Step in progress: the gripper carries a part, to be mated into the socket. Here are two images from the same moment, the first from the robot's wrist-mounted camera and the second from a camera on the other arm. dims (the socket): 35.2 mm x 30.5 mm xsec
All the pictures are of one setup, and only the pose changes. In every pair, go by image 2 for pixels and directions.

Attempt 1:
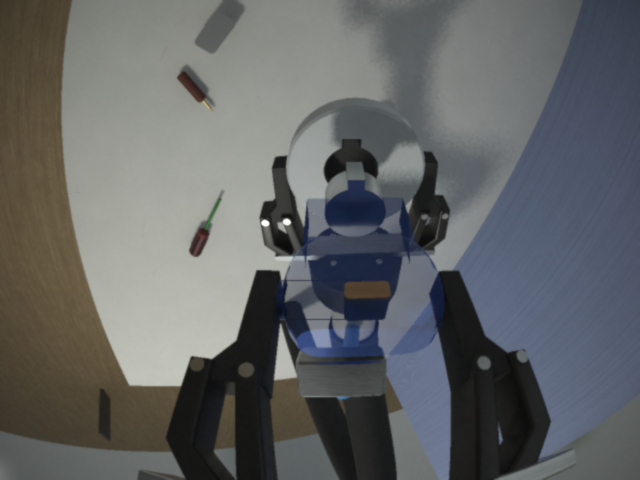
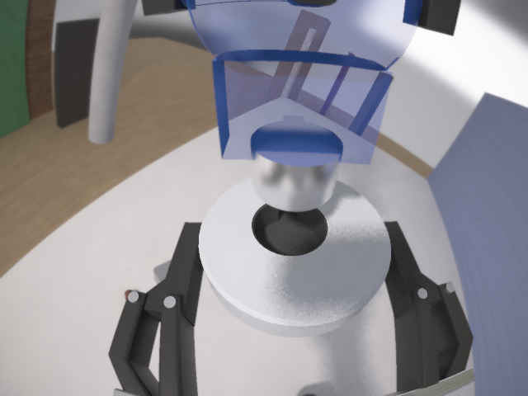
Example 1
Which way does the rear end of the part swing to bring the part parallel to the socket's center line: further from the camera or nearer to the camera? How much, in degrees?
0°

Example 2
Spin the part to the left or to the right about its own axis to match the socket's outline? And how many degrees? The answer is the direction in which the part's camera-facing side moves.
0°
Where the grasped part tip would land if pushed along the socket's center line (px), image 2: (289, 224)
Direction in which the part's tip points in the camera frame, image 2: [-0.01, 0.74, 0.68]

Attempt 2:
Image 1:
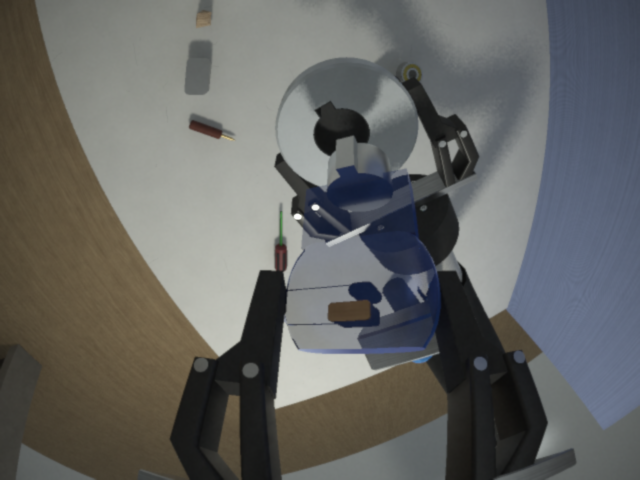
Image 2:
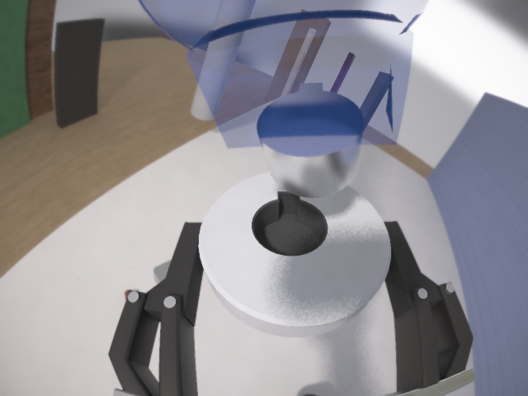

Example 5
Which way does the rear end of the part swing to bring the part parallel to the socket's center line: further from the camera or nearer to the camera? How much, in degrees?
Further, 15°

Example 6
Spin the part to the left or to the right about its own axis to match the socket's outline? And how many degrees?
Right, 9°
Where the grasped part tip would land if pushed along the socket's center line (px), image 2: (303, 228)
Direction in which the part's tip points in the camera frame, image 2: [0.21, 0.56, 0.81]

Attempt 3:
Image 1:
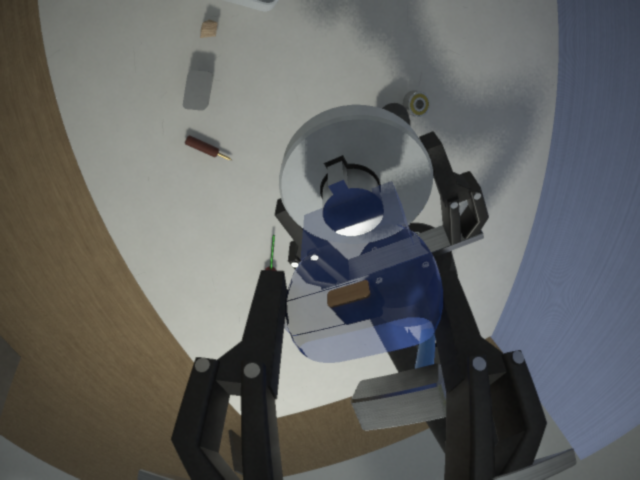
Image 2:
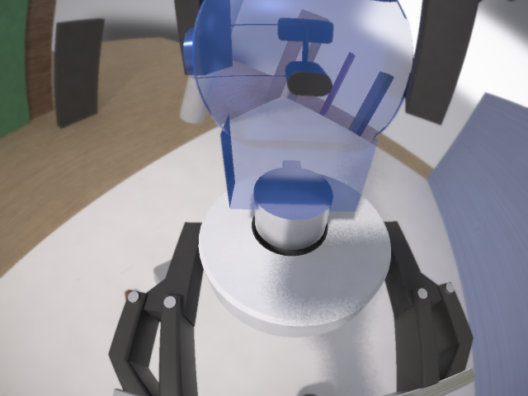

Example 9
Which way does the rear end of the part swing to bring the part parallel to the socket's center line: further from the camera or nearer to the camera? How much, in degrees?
0°

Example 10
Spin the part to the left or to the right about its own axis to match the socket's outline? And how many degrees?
0°
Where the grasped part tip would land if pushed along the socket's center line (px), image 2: (290, 224)
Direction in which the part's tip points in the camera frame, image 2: [-0.01, 0.74, 0.68]

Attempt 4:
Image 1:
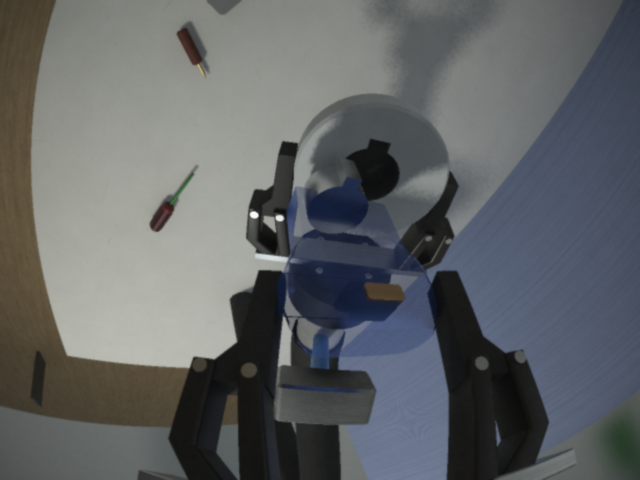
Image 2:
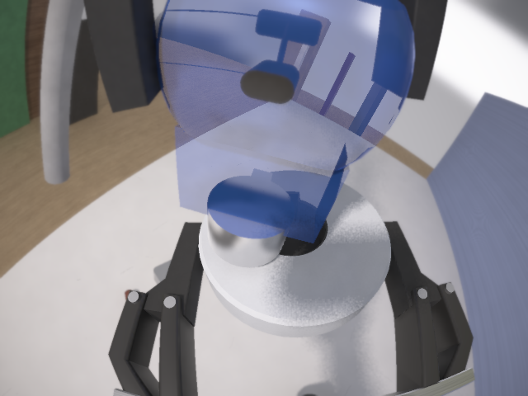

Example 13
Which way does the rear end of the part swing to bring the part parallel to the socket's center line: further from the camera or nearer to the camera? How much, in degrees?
0°

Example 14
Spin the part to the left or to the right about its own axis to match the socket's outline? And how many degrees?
Right, 9°
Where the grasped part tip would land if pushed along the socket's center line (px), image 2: (246, 241)
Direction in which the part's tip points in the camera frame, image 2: [-0.18, 0.72, 0.67]

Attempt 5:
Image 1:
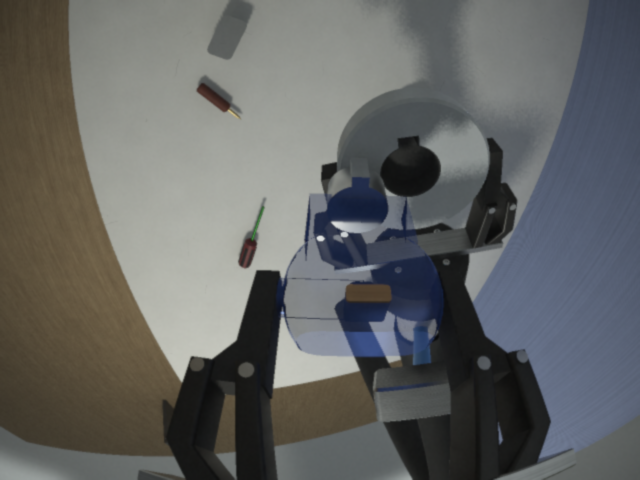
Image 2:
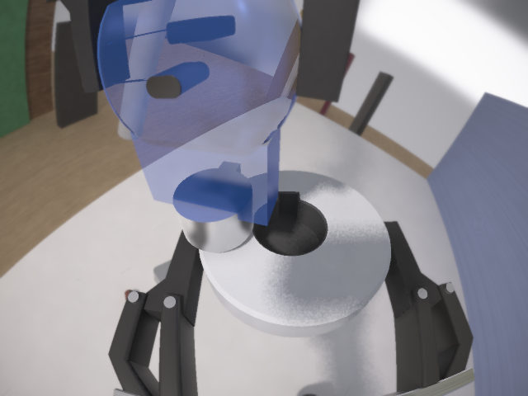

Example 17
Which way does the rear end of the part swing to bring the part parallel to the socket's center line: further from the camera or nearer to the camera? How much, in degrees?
0°

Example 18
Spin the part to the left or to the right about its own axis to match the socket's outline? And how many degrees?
Right, 14°
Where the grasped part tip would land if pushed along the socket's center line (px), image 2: (219, 228)
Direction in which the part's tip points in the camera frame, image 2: [0.00, 0.74, 0.68]

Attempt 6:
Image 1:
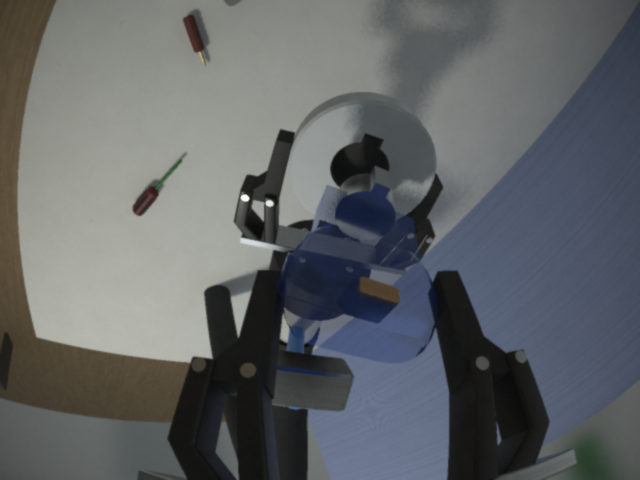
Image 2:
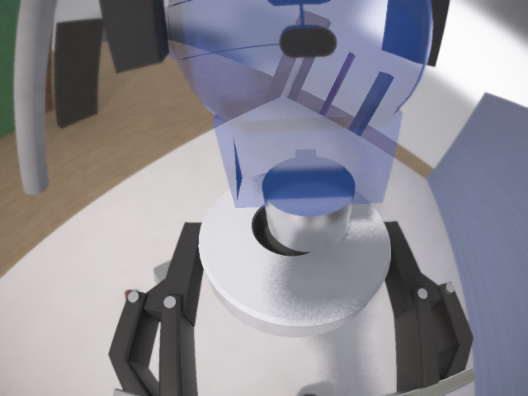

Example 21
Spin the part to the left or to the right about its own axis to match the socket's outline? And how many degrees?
Right, 2°
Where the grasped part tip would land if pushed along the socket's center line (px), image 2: (304, 240)
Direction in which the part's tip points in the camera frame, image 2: [0.11, 0.73, 0.67]
